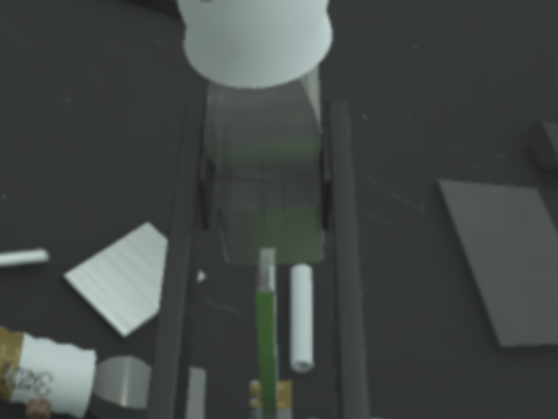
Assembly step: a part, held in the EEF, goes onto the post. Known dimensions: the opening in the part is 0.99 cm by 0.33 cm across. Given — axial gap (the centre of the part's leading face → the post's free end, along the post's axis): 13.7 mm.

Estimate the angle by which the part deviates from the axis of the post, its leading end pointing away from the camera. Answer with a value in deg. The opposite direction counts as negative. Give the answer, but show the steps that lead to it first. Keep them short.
If it were straight, the part would be seen about 41° from end-on
It's seen about 44° from end-on
Its back end leans 44 - 41 = 3° further from the camera, so its leading end points nearer to the camera
So: -3
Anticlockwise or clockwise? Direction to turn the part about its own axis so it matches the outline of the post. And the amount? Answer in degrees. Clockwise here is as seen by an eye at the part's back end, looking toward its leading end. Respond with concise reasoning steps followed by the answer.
Across its leading end, its midline runs from [229, 217] to [322, 213]
Matched to the post, that would run from [229, 217] to [322, 213]
So it's rolled about 0°
So: 0 degrees
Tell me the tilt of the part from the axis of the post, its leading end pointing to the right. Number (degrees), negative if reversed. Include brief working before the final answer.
Leading end at [275, 215]
30 mm back along its center line: [261, 69]
If it were straight, that would be at [273, 75]
The difference has a component of 12.4 px to the left
At about 7.1 px/mm, that's 12.4 / 7.1 = 1.7 mm
Its back end leans asin(1.7 / 30) = 3° that way, so its leading end points to the right
So: 3
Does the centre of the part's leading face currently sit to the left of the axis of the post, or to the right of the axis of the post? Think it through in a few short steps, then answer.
Leading end at [275, 215], post at [265, 267]
Gap along the axis ≈ 13.7 mm
Pushed straight on, it lands at [276, 266]
Its miss has a component of 11.5 px to the right
Scale that way ≈ 5.82 px/mm
Offset = 11.5 / 5.82 = 2.0 mm
So: Right
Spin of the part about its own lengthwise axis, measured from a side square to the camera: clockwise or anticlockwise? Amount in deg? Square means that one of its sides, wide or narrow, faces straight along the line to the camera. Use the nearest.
Clockwise, 5 degrees
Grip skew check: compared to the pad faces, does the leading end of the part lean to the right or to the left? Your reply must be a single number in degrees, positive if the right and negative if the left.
3
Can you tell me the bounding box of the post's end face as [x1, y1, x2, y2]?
[260, 249, 270, 285]
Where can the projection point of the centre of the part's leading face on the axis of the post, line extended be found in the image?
[263, 216]
